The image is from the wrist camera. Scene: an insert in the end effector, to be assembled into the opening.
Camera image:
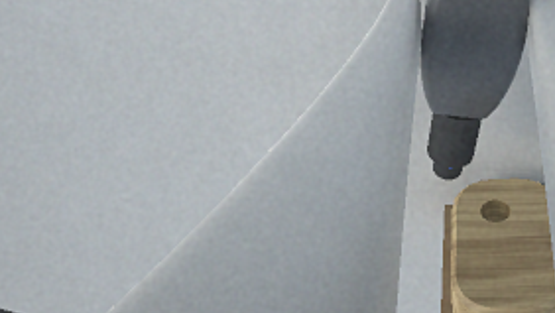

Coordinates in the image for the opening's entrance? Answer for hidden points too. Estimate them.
[495, 210]

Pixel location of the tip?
[447, 169]

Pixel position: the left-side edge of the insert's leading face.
[432, 168]

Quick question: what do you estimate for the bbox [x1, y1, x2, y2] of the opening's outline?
[480, 200, 510, 222]

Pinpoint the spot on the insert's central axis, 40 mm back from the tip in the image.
[473, 30]

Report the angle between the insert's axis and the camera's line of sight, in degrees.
42°

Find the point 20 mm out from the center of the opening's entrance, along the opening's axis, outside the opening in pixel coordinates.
[496, 150]

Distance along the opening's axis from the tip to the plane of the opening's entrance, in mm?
13 mm

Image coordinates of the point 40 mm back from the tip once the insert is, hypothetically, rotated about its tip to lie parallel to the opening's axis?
[440, 20]

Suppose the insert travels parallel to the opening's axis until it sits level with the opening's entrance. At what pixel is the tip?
[449, 207]

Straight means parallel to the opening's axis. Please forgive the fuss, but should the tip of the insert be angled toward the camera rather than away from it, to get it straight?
Yes

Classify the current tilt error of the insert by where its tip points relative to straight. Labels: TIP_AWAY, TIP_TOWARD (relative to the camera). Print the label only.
TIP_AWAY

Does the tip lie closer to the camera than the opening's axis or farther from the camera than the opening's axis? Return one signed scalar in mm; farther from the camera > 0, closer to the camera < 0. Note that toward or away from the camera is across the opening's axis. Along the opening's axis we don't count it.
1

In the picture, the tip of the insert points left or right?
left

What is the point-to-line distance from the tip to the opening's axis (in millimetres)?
11 mm
